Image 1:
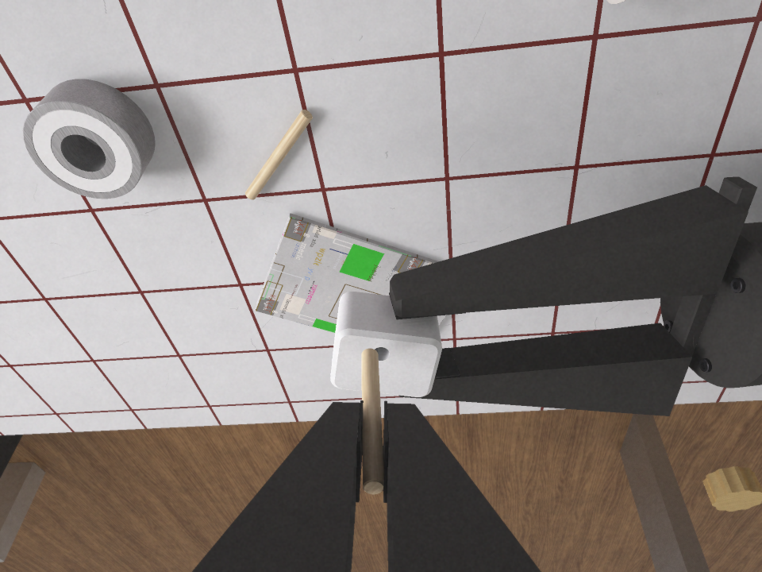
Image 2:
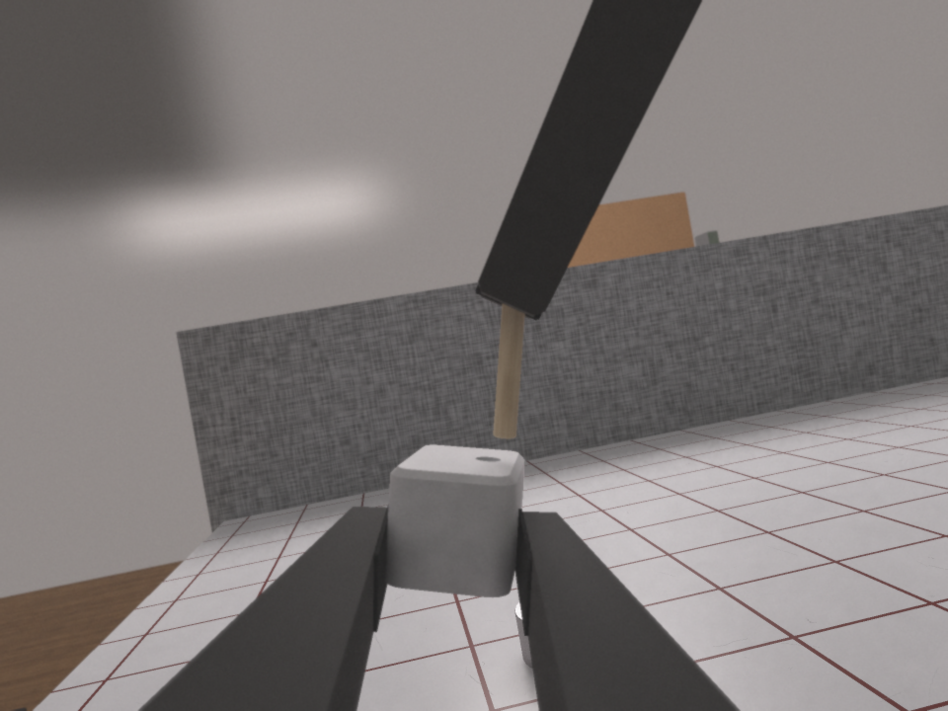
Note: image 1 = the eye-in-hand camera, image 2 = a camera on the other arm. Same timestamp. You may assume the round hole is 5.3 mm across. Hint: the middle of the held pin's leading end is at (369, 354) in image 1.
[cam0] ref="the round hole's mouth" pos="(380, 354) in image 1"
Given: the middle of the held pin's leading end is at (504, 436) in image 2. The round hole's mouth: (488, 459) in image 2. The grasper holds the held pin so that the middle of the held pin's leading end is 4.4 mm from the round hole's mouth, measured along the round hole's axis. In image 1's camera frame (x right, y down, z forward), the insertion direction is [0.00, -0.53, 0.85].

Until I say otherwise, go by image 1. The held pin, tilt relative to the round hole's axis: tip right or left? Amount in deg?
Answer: 2 degrees left
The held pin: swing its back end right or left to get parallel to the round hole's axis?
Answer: left
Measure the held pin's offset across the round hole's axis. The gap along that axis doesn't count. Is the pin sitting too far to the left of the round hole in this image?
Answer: Yes
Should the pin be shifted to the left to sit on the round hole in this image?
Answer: No
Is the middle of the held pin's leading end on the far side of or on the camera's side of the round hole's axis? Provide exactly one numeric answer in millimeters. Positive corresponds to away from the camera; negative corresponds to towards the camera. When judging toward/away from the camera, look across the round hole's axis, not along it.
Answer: -3
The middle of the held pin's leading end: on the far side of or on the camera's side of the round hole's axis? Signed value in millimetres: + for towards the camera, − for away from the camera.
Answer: 3
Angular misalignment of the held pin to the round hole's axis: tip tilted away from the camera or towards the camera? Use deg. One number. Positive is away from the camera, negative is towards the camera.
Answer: 1
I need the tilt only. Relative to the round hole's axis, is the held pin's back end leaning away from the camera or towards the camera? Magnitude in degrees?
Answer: 1 degree towards
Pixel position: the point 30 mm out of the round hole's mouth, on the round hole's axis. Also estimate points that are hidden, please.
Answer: (381, 427)
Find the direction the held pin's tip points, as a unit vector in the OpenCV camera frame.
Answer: [-0.03, -0.52, 0.85]
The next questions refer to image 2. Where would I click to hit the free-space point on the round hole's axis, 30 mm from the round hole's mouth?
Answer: (496, 314)
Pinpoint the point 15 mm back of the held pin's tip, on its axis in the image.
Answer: (509, 366)
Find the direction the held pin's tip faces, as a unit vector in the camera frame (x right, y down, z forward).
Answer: [-0.07, 1.00, 0.06]
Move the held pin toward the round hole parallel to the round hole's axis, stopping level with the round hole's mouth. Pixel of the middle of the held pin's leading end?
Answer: (503, 457)
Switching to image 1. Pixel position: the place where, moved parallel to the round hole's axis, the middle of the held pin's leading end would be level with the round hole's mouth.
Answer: (369, 345)
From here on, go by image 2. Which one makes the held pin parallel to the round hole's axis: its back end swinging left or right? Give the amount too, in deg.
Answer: 1 degree left
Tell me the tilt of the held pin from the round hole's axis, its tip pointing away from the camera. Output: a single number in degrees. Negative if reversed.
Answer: 2
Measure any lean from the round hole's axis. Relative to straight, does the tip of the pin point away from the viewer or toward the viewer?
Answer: away
